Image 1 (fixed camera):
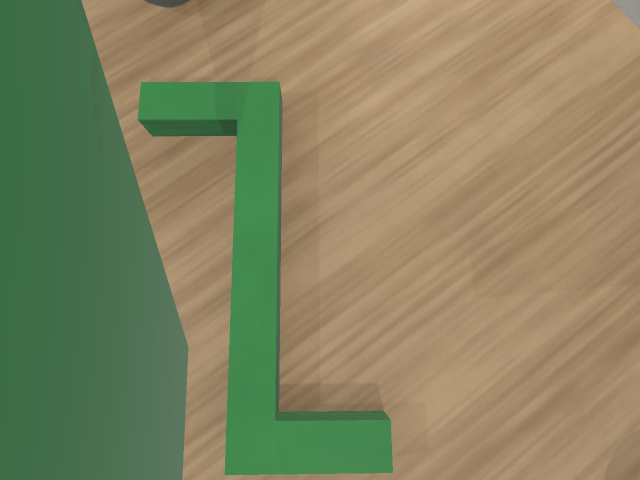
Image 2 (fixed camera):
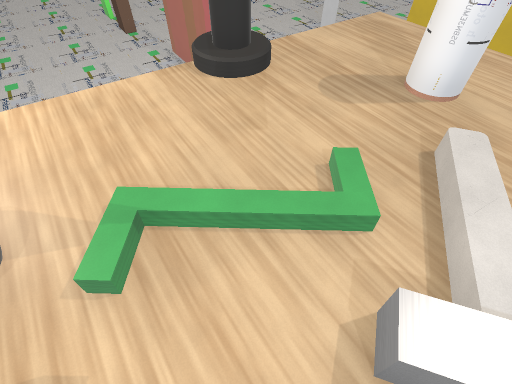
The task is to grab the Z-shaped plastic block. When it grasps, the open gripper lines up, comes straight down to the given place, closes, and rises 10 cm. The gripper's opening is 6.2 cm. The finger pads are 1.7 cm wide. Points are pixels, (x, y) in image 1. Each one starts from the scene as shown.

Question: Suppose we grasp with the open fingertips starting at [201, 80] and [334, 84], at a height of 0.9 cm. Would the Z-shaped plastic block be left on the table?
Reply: Yes.

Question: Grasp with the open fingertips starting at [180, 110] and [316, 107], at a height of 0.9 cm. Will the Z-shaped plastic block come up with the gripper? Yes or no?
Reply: No
